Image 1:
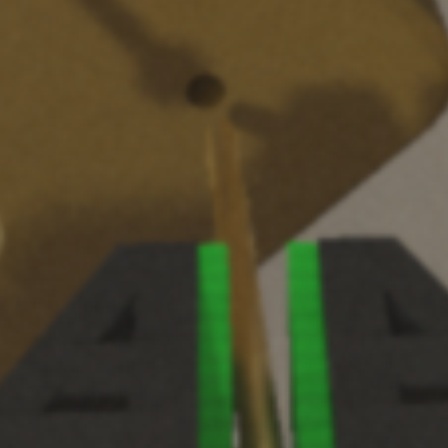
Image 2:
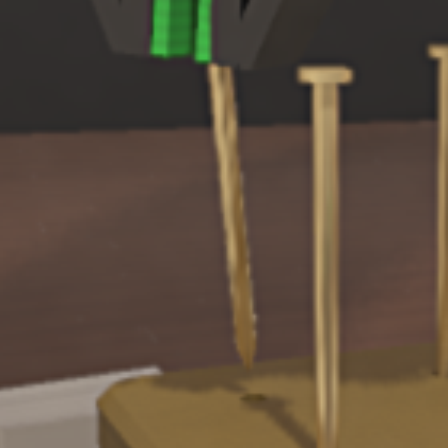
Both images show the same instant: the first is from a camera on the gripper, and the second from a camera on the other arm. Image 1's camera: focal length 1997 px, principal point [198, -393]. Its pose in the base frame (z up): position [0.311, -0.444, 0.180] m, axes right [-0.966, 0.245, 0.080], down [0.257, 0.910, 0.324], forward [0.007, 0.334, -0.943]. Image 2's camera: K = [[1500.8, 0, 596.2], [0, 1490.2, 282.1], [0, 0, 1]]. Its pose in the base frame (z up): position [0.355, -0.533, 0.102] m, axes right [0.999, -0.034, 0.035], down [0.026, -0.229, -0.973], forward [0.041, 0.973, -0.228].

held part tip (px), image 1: [219, 119]
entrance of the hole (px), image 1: [205, 91]
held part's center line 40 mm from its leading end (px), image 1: [250, 361]
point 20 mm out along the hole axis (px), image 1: [229, 253]
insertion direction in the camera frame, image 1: [-0.08, -0.32, 0.94]
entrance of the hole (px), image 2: [254, 397]
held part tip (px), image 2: [248, 370]
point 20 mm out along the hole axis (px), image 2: [251, 238]
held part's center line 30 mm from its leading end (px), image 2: [227, 142]
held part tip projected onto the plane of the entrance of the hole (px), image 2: [249, 396]
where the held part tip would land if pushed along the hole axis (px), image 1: [215, 95]
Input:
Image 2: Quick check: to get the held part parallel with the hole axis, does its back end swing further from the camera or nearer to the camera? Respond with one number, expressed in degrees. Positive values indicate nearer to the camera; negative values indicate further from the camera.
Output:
-14
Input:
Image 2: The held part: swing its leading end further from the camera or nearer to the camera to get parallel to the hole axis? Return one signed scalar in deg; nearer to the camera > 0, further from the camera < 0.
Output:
+14
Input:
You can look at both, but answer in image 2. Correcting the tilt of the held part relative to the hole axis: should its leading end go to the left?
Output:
yes
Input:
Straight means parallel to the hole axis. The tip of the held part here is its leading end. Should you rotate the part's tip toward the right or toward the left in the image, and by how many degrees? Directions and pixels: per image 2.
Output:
Toward the left, 4°
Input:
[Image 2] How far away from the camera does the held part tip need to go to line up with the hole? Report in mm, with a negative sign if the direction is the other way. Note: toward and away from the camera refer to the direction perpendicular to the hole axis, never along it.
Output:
-0.6
